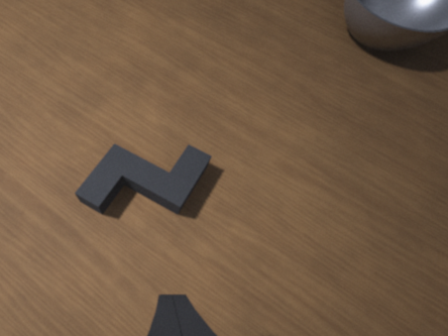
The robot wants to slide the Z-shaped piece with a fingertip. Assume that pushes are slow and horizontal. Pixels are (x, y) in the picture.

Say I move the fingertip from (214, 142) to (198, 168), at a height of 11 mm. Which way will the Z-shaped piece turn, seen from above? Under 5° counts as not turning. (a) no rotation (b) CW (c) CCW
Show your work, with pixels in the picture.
In the picture, it goes mostly down.
The center of mass is at (146, 179).
The push's line passes right of the center of mass.
Pushing down, right of the center of mass, turns it clockwise.
Answer: b
